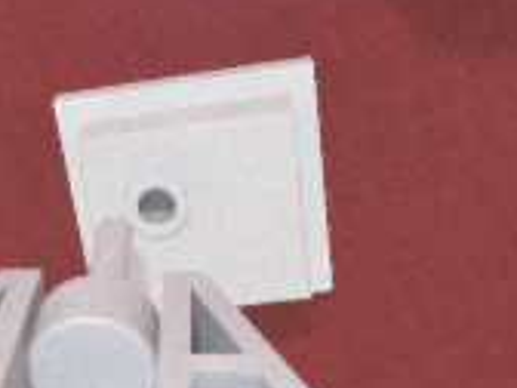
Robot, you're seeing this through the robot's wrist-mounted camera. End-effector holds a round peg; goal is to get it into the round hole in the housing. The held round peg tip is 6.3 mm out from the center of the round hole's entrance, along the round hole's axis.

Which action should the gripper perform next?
Swing the round peg's tail end 2.1 degrees to the left and 3.8 degrees nearer to the camera, pivoting on its tip. Move the round peg 5 mm to the right and 2 mm nearer to the camera. Then guide it straight in.
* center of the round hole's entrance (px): [156, 208]
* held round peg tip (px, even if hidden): [115, 228]
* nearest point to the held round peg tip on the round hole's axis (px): [154, 224]
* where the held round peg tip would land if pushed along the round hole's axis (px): [119, 212]
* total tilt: 4.3 degrees
